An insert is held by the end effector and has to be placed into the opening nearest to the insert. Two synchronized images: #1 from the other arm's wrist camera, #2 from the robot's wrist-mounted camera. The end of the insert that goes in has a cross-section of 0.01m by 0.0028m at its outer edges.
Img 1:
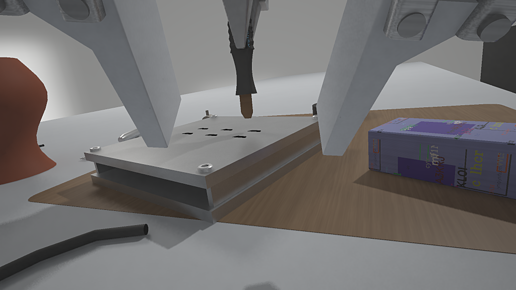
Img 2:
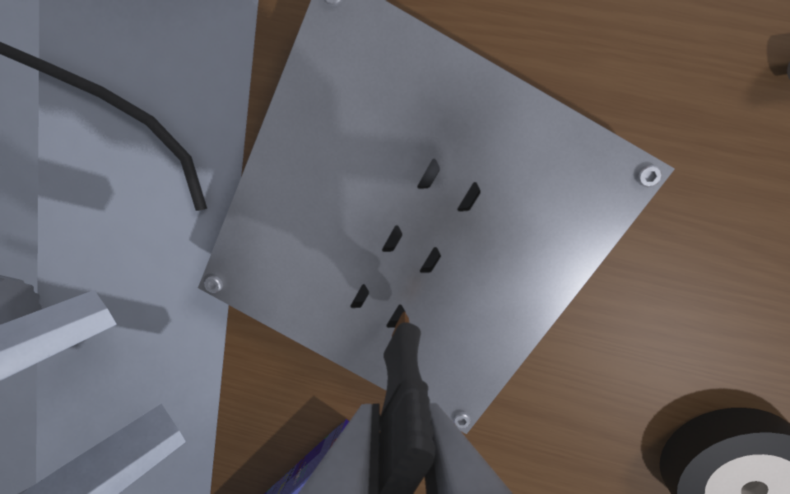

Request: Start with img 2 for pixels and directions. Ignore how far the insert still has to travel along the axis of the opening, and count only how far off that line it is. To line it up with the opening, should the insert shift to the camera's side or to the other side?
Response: the other side

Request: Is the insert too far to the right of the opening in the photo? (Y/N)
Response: Y

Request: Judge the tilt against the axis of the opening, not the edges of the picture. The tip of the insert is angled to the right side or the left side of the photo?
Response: It is angled to the left side.
